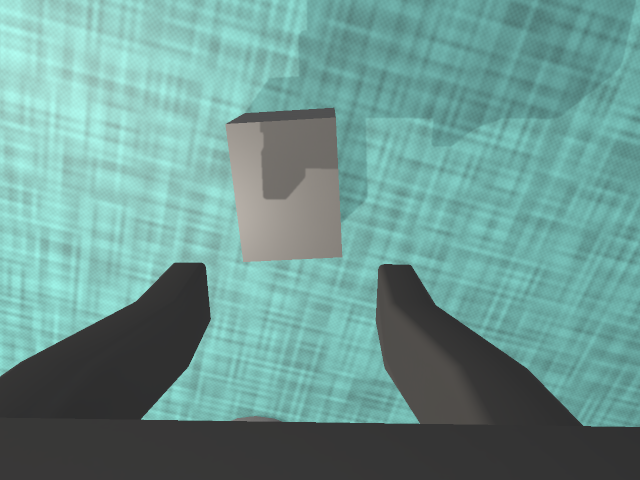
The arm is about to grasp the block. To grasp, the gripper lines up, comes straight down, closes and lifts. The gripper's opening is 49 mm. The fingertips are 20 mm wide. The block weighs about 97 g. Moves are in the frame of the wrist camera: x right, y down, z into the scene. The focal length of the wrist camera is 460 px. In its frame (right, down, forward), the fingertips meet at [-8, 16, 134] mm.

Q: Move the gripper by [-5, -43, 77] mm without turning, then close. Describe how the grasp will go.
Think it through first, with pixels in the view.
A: Open fingertips: [238, 181] and [344, 181]
Their height above the table: 18 mm
Way in: clear.
The fingers overlap it by 25 mm from their tips.
Width at the pads: 43 mm
Once gripped, the pads press on it head-on.
Weight: about 97 g
Center of mass: [290, 181], 1 mm horizontally from the middle of where it's gripped
The pads can hold that.
Answer: It's held firmly, and lifts cleanly.

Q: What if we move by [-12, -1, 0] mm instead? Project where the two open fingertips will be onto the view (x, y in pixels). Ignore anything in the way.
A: [165, 290] and [333, 291]

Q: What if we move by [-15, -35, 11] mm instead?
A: [169, 178] and [324, 179]

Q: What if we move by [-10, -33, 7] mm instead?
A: [182, 183] and [341, 184]

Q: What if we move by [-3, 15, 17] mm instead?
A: [212, 333] and [362, 334]

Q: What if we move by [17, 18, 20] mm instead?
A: [273, 341] and [421, 343]

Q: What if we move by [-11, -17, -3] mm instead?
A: [167, 235] and [339, 236]

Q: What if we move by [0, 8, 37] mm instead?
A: [232, 303] and [364, 304]
